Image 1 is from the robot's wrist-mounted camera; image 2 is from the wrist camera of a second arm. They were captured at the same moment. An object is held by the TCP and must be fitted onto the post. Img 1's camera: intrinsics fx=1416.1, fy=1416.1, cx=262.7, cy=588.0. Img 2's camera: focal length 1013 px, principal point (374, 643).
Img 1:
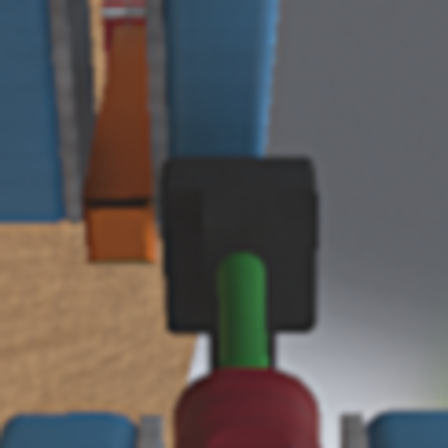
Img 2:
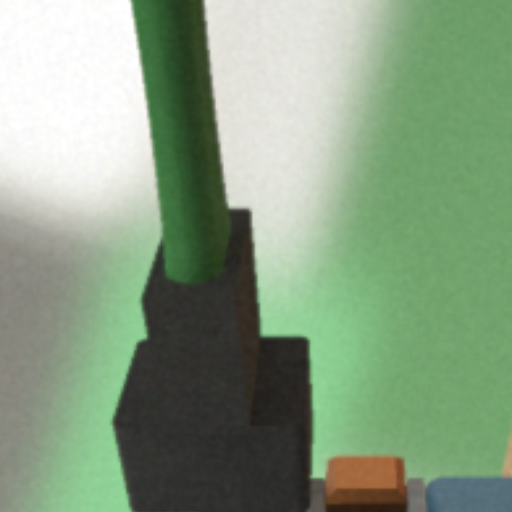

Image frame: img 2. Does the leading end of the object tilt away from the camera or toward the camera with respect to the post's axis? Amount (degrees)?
Away, 1°
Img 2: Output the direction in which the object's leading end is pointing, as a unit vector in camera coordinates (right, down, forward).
[0.01, 0.73, 0.69]
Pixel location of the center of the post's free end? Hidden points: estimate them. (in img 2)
(365, 472)
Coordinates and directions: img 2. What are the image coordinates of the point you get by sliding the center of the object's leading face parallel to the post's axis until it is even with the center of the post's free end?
(228, 481)
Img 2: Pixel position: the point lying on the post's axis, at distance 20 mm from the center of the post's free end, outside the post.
(365, 241)
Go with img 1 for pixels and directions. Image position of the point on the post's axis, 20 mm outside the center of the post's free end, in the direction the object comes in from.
(105, 333)
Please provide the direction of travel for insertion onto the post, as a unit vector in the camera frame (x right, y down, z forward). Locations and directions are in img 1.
[-0.02, -0.62, 0.78]
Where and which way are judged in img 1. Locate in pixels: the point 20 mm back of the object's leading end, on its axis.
(242, 322)
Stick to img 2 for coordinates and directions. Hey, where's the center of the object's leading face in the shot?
(227, 466)
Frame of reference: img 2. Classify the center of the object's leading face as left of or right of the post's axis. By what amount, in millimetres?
Left, 11.9 mm
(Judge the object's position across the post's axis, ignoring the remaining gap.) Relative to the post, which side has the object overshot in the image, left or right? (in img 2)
Left
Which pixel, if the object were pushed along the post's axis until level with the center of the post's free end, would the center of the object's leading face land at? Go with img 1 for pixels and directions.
(238, 221)
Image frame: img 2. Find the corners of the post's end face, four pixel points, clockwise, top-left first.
(336, 456), (394, 455), (397, 488), (335, 488)
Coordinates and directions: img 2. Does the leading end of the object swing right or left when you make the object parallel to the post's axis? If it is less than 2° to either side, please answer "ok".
ok
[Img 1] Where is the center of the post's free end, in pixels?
(119, 235)
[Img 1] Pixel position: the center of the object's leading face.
(238, 227)
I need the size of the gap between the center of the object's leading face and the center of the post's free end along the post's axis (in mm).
1.4 mm
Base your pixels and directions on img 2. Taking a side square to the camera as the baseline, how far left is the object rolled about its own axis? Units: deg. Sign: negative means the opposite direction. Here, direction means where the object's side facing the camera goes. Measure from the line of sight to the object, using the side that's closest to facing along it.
9
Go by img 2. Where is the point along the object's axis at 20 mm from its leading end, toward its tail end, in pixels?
(197, 230)
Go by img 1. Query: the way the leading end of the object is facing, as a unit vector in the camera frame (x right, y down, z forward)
[-0.03, -0.61, 0.79]
